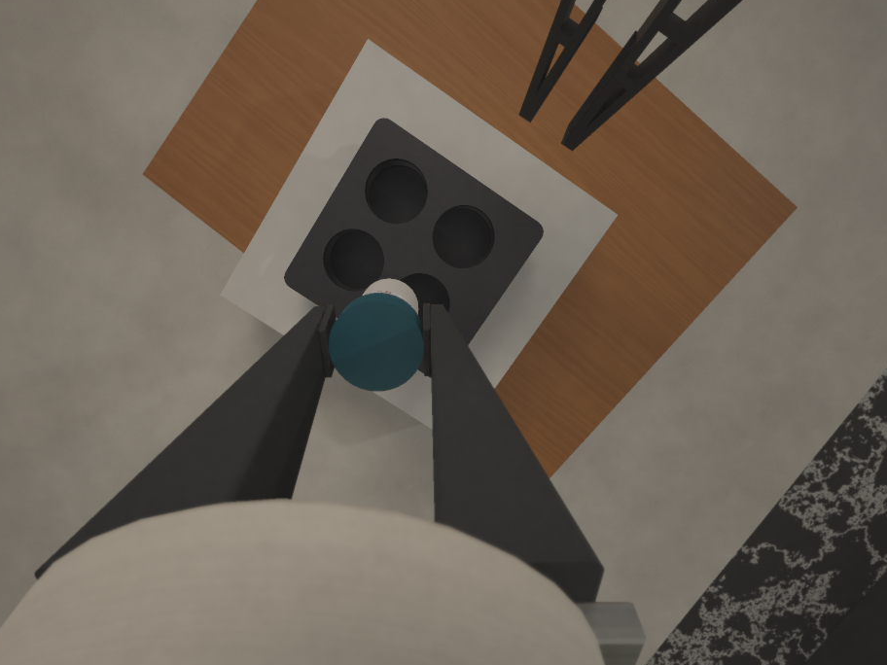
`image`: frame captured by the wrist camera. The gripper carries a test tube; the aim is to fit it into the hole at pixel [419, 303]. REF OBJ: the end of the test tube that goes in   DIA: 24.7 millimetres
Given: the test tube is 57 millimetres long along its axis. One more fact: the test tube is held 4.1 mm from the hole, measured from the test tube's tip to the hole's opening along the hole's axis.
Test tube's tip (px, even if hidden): x=389, y=307
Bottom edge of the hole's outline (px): x=419, y=333
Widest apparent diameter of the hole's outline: 61 px
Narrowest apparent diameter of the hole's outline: 60 px
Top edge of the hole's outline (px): x=419, y=273
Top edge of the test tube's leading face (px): x=389, y=281
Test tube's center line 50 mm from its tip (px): x=378, y=341
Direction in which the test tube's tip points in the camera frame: [0.00, -0.29, 0.96]
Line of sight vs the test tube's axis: 13.6°
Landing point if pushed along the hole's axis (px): x=390, y=306
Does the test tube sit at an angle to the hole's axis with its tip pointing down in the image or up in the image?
Up
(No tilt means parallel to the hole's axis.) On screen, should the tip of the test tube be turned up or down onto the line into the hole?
down
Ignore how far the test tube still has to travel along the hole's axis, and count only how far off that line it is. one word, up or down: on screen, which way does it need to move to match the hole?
up
